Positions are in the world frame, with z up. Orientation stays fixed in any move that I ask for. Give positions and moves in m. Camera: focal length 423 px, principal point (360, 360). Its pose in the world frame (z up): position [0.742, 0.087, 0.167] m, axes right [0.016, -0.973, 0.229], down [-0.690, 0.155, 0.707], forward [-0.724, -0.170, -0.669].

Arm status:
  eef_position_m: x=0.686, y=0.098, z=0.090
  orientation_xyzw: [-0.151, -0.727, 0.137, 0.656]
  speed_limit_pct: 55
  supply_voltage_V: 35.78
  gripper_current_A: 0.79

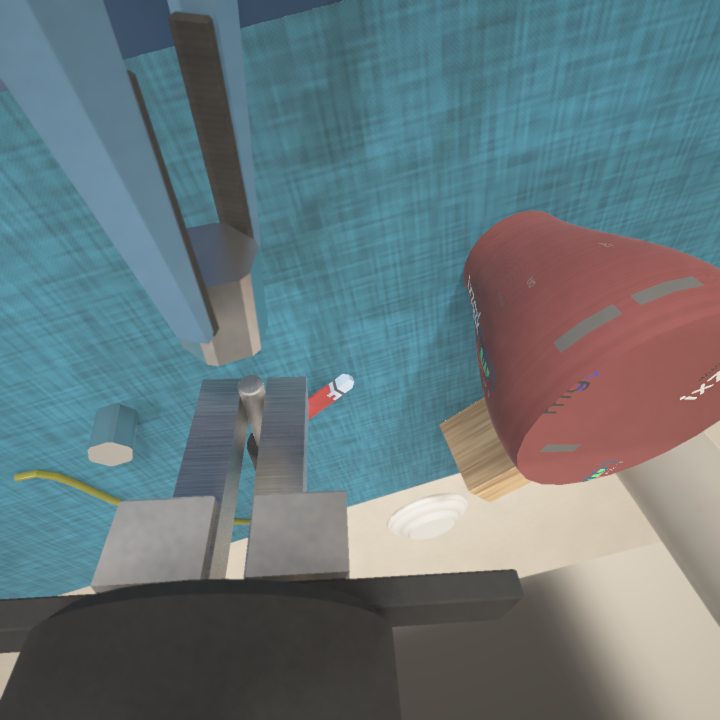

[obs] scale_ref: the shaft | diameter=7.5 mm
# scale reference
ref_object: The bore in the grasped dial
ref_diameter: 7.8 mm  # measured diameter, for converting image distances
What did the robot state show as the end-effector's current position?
x=0.686, y=0.098, z=0.090
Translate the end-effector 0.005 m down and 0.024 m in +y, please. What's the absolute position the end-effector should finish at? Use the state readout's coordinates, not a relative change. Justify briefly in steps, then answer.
Now at x=0.686, y=0.098, z=0.090
Move by x=0.000, y=0.024, z=-0.005
x: 0.686 + 0.000 = 0.686
y: 0.098 + 0.024 = 0.122
z: 0.090 - 0.005 = 0.085
Answer: x=0.686, y=0.122, z=0.085
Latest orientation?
[-0.151, -0.727, 0.137, 0.656]
